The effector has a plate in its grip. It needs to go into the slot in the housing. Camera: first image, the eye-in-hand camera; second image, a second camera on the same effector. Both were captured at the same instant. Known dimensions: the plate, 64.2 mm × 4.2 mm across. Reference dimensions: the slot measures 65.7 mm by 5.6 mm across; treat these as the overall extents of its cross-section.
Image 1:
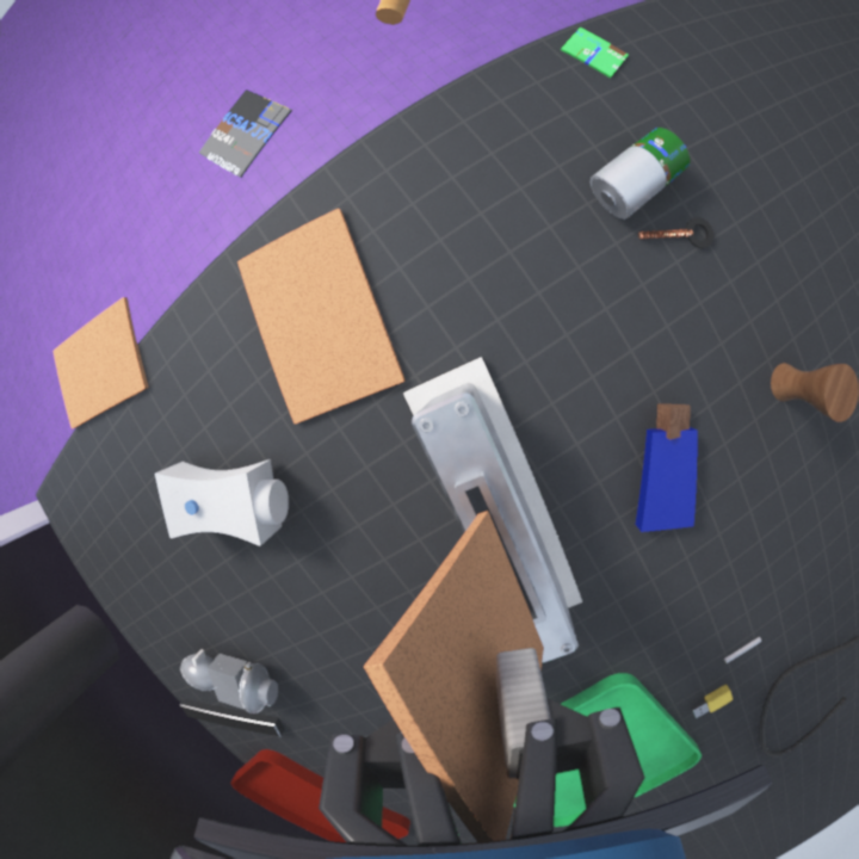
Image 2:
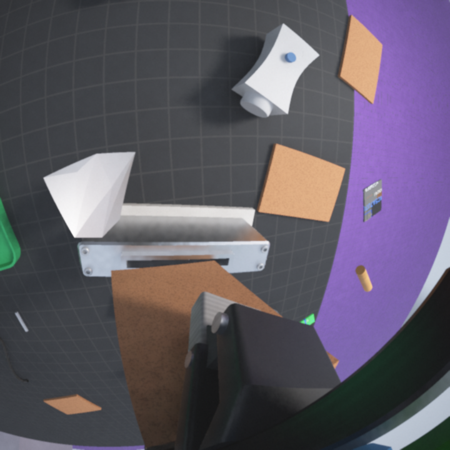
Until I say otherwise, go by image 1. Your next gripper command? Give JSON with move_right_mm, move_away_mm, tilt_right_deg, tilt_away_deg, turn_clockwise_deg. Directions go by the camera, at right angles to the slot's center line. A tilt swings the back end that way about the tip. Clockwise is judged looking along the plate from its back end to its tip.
{"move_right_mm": -2.7, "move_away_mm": -8.8, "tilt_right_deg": 10, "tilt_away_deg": 6, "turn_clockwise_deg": 0}
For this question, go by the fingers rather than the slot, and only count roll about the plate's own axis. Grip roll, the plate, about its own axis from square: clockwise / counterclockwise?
counterclockwise
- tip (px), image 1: [513, 585]
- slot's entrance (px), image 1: [504, 559]
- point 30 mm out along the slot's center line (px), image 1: [507, 601]
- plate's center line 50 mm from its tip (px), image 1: [489, 658]
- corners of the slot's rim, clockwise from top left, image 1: [464, 491], [478, 485], [537, 618], [525, 622]
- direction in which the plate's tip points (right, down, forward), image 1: [0.31, -0.10, 0.94]
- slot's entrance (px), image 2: [179, 263]
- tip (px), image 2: [165, 268]
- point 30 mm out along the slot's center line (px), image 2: [188, 294]
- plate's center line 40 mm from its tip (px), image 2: [188, 305]
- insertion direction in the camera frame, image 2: [-0.32, -0.38, 0.87]
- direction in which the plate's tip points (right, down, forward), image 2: [-0.47, -0.24, 0.85]
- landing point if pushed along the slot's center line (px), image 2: [164, 263]
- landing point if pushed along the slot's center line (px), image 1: [512, 577]
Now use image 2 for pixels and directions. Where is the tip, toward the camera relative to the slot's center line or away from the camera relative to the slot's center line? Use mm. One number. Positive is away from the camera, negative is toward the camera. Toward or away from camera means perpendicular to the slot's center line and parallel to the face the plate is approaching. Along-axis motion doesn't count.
-2.0
